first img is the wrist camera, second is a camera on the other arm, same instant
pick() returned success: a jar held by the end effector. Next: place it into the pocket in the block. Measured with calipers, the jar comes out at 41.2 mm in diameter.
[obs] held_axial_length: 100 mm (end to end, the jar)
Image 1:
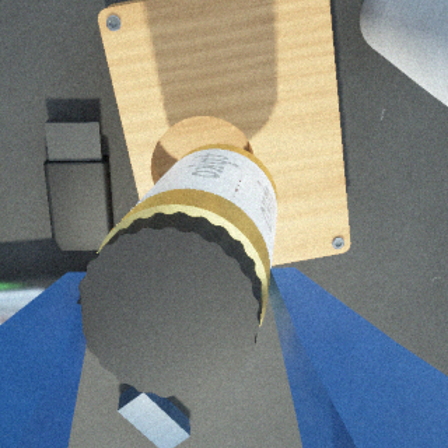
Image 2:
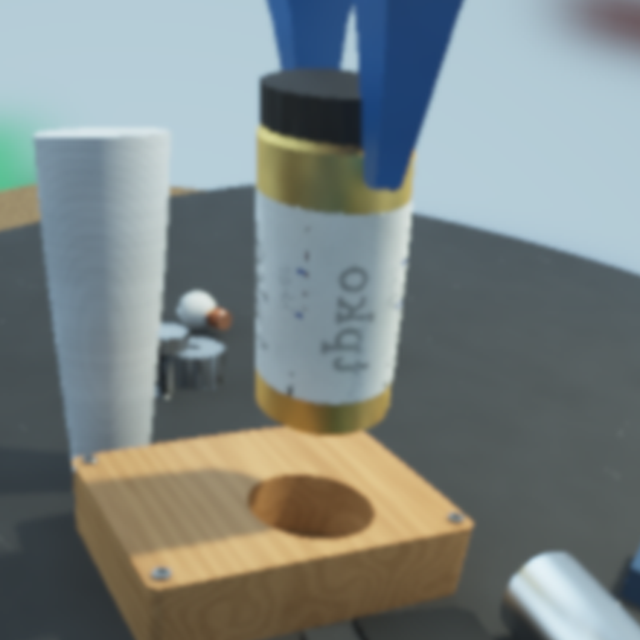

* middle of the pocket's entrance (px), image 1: (203, 168)
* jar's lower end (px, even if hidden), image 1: (220, 200)
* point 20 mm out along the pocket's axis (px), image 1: (205, 184)
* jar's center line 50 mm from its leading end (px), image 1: (200, 243)
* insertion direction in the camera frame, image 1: [-0.06, -0.41, 0.91]
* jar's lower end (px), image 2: (321, 401)
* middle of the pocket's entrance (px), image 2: (311, 504)
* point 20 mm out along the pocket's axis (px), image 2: (317, 450)
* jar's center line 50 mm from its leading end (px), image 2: (331, 255)
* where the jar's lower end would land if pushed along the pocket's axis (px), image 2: (310, 497)
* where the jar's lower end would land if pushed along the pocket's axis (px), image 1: (214, 171)
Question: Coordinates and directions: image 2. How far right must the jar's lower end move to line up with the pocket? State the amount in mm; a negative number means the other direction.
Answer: +1
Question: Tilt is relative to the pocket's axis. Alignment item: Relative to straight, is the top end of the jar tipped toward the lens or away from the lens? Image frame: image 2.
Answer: The top end is tipped 11.5° toward the lens.
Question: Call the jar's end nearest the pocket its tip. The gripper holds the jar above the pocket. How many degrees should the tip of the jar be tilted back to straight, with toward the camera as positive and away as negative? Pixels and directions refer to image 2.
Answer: +11.5°
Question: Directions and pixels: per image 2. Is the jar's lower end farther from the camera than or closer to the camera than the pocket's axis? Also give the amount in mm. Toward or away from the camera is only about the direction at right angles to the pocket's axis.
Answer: farther, 5 mm
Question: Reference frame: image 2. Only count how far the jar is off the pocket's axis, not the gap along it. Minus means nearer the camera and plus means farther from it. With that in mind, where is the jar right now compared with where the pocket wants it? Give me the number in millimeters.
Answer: +5 mm
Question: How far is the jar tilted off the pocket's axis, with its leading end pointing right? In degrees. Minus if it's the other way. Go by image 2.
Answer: +1.3
